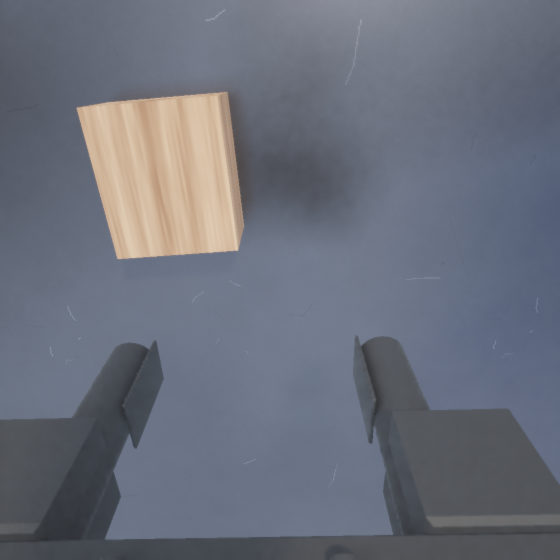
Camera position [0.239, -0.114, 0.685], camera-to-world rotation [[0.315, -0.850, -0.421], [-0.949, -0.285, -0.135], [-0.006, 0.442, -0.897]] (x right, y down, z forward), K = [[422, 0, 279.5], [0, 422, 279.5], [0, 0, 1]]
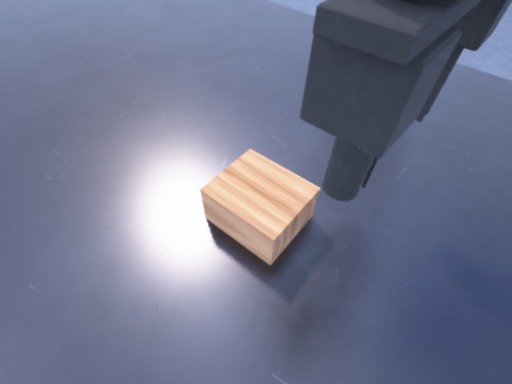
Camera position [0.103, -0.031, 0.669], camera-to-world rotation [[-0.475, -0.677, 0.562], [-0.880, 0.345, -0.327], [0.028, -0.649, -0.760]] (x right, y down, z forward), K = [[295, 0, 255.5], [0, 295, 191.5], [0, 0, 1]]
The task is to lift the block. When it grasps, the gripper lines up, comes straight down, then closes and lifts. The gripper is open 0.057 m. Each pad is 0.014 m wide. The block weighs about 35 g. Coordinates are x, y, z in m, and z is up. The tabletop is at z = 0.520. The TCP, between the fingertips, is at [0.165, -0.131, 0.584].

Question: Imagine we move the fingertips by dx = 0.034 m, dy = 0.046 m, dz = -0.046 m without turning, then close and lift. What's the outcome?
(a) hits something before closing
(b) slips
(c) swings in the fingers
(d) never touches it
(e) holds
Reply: e

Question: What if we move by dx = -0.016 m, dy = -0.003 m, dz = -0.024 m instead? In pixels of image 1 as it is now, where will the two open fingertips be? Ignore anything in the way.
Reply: [175, 355] and [332, 351]

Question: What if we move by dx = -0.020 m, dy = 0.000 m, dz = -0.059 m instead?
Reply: [185, 314] and [315, 310]

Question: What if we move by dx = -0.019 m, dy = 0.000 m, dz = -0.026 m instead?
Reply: [168, 355] and [323, 351]

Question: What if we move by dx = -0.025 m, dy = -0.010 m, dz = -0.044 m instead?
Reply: [199, 348] and [335, 344]

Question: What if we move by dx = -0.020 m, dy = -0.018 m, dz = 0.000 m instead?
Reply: [204, 421] and [382, 418]
